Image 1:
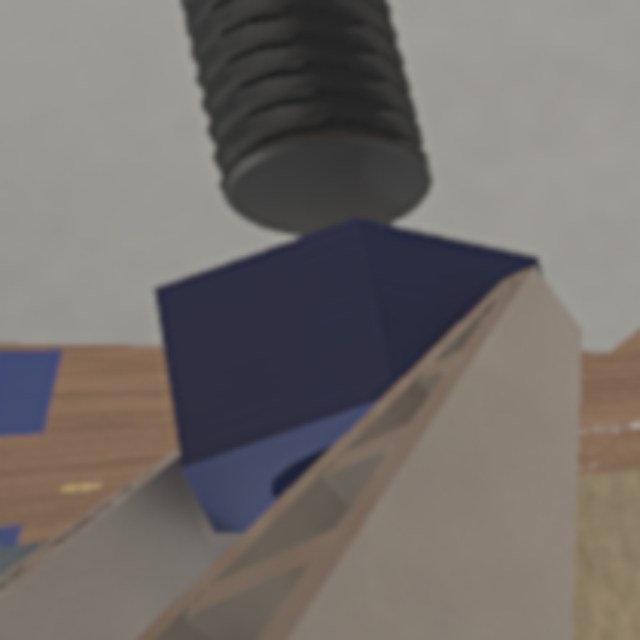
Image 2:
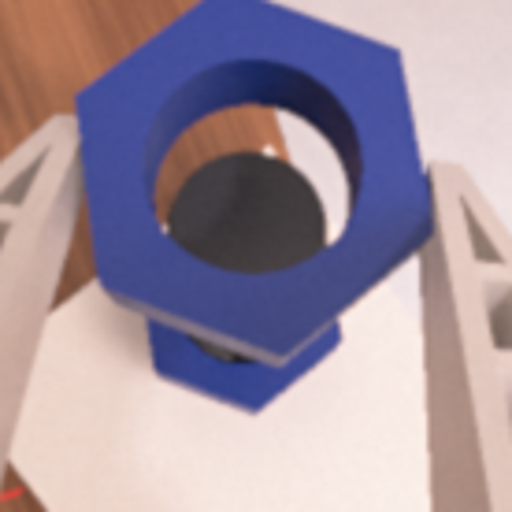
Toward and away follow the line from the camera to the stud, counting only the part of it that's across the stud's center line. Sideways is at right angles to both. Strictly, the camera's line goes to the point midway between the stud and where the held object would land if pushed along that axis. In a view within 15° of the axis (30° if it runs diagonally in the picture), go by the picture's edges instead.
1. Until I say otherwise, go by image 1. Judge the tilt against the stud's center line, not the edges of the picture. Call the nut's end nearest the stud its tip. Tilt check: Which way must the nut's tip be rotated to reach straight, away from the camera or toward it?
The tip must be rotated 2° toward the camera.
